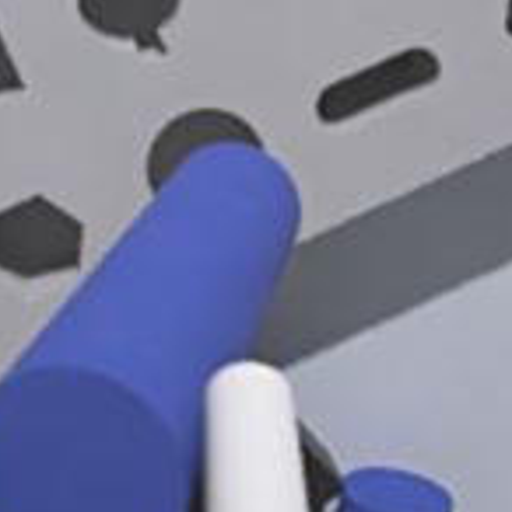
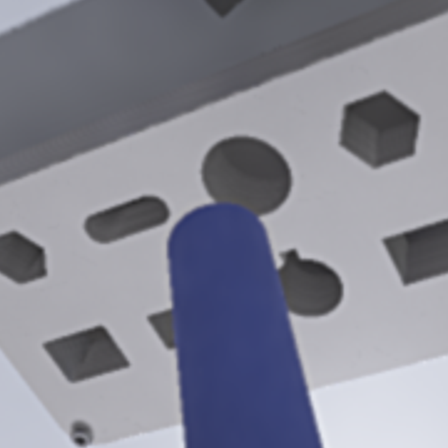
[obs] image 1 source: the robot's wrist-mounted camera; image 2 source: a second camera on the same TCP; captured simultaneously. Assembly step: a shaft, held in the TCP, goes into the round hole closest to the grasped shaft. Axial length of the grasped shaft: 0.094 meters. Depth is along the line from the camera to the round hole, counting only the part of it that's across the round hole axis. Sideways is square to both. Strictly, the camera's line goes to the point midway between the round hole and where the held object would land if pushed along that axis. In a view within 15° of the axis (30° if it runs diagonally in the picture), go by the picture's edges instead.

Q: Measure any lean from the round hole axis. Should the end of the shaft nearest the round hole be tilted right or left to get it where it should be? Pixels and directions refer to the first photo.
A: left
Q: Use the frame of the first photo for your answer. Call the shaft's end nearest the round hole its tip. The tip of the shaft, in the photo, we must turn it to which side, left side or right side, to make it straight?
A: left
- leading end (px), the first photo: (233, 209)
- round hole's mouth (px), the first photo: (206, 167)
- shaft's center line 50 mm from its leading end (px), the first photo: (168, 317)
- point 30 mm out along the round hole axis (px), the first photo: (232, 210)
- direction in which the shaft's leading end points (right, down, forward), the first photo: [0.23, -0.10, 0.97]
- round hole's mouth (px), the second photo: (246, 177)
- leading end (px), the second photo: (218, 247)
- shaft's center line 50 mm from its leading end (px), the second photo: (245, 403)
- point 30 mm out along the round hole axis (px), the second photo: (218, 246)
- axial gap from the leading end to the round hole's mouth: 30.1 mm
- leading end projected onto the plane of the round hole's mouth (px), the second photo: (245, 177)
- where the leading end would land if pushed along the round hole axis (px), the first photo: (207, 167)
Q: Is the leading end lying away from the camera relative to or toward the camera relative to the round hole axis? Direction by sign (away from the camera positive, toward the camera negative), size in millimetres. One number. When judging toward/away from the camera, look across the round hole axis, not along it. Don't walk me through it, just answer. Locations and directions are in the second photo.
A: 0.2
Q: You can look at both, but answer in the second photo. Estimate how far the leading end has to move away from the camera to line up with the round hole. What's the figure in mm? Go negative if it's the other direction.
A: -0.2
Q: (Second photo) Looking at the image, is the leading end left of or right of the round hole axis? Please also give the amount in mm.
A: left, 0.1 mm
